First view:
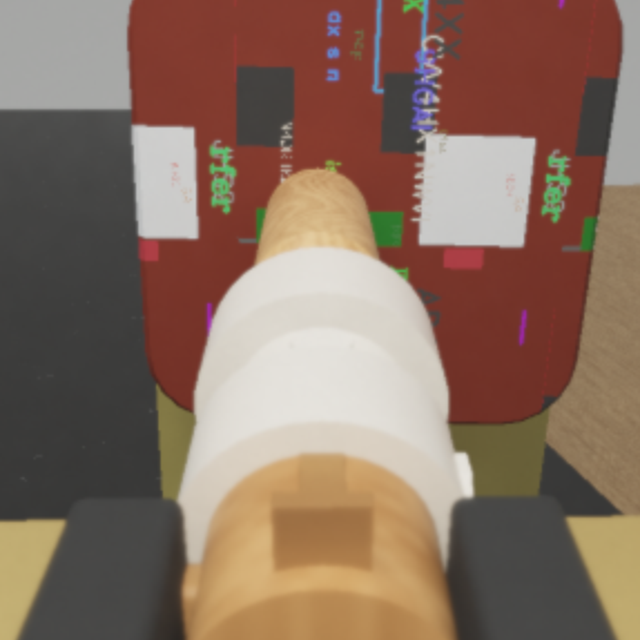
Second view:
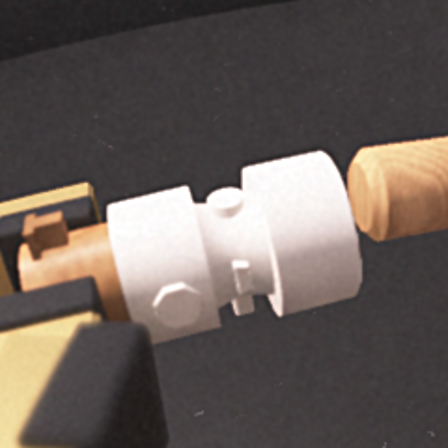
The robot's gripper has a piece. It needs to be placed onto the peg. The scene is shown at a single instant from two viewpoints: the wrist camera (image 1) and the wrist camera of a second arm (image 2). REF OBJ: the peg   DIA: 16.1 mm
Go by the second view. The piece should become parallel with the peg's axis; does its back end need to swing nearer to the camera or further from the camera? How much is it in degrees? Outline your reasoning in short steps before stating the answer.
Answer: If it were straight, the piece would be seen about 74° from end-on
It's seen about 77° from end-on
Its back end leans 77 - 74 = 3° further from the camera, so its leading end points nearer to the camera
Final answer: Nearer, 3 degrees

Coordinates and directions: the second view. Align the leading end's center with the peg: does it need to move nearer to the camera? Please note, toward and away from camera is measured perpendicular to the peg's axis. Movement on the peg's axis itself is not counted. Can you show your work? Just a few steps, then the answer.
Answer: The second view: leading end at (336, 224), peg at (359, 196)
The first view: leading end at (321, 354), peg at (318, 305)
Let g be the gap along the axis, d the offset away from the second view's camera, and s the offset downward in the second view
s ≈ 4.0 mm
In the second view it looks 4.7 mm out along the axis: 0.95 g + 0.31 d - 0.01 s = 4.7
In the first view it looks 0.3 mm across the axis (right is positive): -0.87 d + 0.5 s = 0.3
Solving: g = 4.4 mm, d = 2.0 mm
Final answer: Yes

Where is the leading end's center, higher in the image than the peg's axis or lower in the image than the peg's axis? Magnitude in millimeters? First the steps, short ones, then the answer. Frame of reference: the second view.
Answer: Leading end at (336, 224), peg at (359, 196)
Gap along the axis ≈ 4.4 mm
Pushed straight on, it lands at (360, 220)
Its miss has a component of 23.1 px toward the bottom of the picture
Scale that way ≈ 5.82 px/mm
Offset = 23.1 / 5.82 = 4.0 mm
Final answer: Lower, 4.0 mm

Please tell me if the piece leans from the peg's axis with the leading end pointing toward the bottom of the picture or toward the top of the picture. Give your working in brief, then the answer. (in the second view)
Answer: Leading end at (336, 224)
30 mm back along its center line: (164, 266)
If it were straight, that would be at (161, 256)
The difference has a component of 10.9 px toward the bottom of the picture
At about 6.11 px/mm, that's 10.9 / 6.11 = 1.8 mm
Its back end leans asin(1.8 / 30) = 3° that way, so its leading end points toward the top of the picture
Final answer: Up
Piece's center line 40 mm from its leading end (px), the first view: (322, 581)
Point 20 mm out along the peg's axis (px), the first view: (319, 370)
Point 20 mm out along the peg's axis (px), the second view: (244, 216)
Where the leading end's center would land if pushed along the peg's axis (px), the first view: (321, 341)
